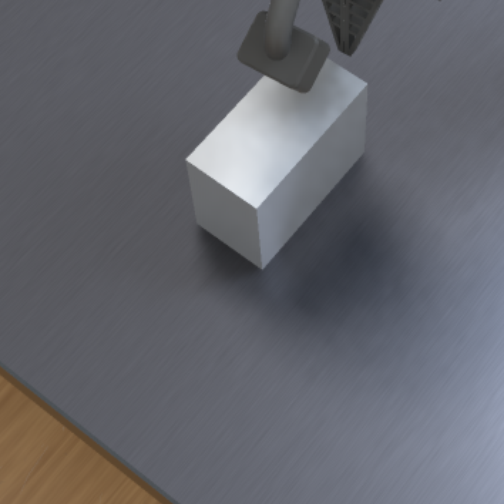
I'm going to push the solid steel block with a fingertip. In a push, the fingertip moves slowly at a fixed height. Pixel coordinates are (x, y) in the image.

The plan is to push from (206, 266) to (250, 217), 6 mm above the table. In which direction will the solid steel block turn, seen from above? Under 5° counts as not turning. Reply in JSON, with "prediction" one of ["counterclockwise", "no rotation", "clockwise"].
{"prediction": "no rotation"}
